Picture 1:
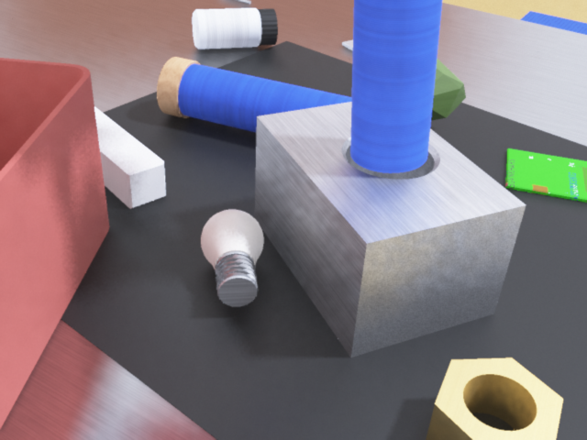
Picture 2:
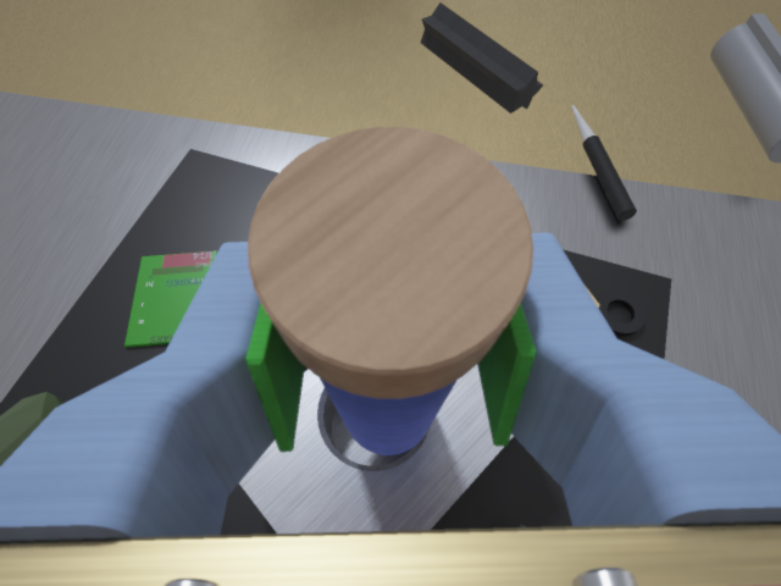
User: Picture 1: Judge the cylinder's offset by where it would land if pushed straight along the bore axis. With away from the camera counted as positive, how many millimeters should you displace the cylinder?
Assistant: 4.9 mm
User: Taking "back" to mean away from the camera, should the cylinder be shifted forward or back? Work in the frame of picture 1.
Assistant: back
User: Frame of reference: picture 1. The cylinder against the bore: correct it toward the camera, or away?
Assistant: away
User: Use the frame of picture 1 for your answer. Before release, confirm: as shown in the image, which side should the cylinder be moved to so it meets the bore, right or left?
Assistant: Right
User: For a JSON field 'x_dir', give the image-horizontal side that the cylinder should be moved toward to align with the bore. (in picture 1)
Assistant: right
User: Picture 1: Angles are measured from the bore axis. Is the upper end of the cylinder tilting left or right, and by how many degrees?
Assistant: Left, 4 degrees
